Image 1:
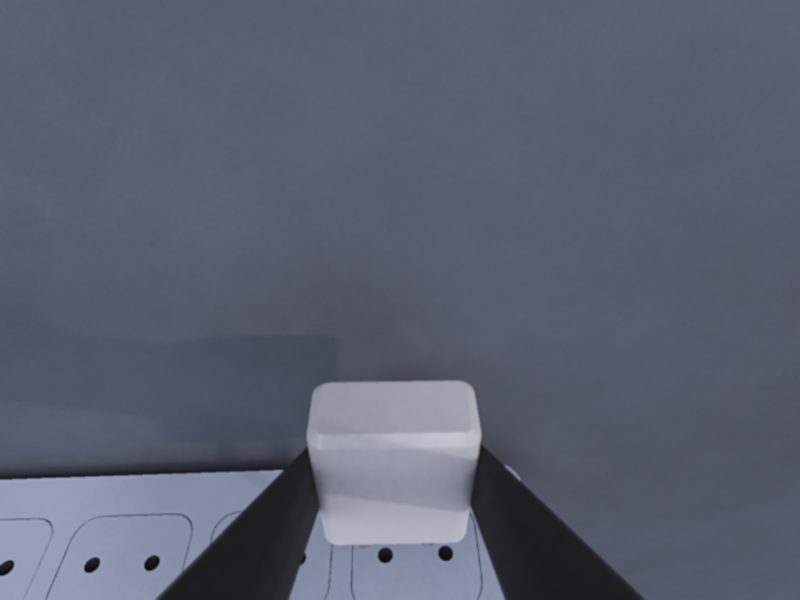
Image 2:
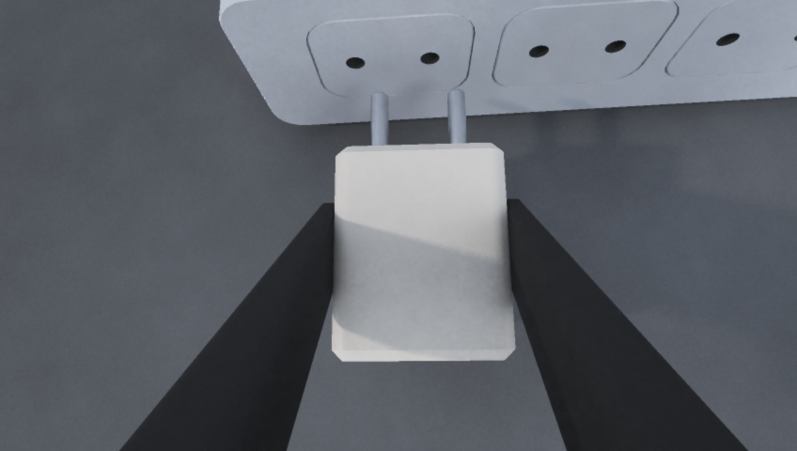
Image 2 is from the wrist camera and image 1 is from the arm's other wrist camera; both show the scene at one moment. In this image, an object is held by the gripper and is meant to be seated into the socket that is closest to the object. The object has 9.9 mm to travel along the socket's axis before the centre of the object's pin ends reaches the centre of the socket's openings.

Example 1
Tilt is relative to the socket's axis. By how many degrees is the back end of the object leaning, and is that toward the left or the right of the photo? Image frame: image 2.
2°, toward the left.

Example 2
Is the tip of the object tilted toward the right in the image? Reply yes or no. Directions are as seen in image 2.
yes

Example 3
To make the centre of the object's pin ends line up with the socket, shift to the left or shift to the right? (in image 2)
Left

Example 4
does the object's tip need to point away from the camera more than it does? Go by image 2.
yes

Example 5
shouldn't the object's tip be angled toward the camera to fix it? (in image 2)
no

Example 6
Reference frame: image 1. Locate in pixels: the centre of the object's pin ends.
(395, 541)

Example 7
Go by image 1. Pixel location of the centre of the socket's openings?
(415, 554)

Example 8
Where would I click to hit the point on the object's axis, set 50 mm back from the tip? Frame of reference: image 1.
(394, 442)

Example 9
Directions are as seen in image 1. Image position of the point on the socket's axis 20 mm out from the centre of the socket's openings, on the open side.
(414, 526)

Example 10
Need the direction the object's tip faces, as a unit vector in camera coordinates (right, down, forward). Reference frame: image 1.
[0.00, 0.77, 0.64]

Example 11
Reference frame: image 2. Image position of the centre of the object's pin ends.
(417, 93)

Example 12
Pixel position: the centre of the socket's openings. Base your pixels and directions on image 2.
(392, 60)

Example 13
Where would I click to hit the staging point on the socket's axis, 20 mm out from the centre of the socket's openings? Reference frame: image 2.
(395, 131)

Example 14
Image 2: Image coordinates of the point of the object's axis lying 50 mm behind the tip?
(421, 296)

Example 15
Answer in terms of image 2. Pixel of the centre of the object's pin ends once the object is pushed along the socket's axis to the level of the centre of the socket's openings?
(415, 59)

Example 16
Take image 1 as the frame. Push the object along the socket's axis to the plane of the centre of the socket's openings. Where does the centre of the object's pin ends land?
(396, 554)
